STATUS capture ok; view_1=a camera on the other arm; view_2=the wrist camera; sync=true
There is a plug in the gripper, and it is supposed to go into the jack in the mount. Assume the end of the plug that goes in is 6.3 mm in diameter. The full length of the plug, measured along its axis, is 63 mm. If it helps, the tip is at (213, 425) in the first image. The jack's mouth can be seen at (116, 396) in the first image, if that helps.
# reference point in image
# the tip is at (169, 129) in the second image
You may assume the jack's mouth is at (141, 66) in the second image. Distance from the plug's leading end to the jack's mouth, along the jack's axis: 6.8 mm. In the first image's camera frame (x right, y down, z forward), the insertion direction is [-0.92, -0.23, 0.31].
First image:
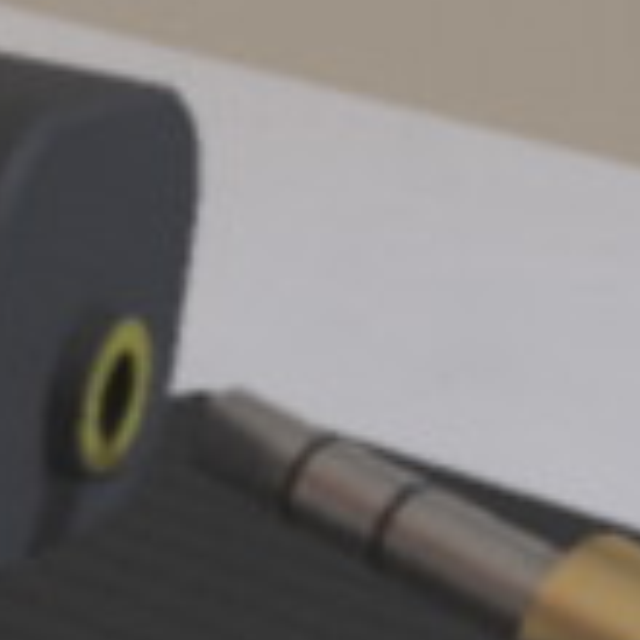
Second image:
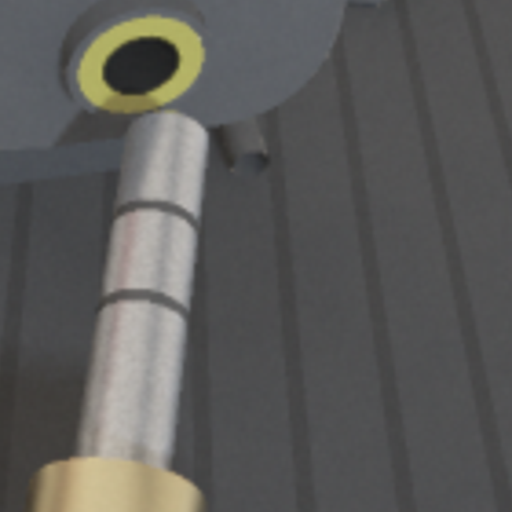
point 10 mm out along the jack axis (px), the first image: (256, 430)
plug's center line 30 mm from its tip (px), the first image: (574, 620)
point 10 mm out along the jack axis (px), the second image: (173, 154)
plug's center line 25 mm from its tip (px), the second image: (127, 425)
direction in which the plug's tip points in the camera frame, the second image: [0.10, -0.75, 0.65]
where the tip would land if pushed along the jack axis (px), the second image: (147, 70)
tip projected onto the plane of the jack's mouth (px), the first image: (118, 402)
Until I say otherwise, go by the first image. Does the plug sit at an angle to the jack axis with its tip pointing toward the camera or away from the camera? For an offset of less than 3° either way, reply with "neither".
away
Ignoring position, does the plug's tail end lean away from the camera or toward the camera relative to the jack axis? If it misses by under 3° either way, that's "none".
toward
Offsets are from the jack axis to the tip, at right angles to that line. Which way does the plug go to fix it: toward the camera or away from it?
Toward the camera, 0.7 mm.
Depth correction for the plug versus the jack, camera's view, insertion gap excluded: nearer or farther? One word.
nearer
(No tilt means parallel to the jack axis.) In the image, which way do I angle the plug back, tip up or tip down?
Tip down
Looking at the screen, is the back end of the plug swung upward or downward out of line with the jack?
downward
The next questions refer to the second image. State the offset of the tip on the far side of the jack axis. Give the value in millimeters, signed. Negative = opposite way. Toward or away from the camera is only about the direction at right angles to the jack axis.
0.7
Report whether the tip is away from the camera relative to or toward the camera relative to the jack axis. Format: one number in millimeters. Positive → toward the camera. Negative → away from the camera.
-0.7
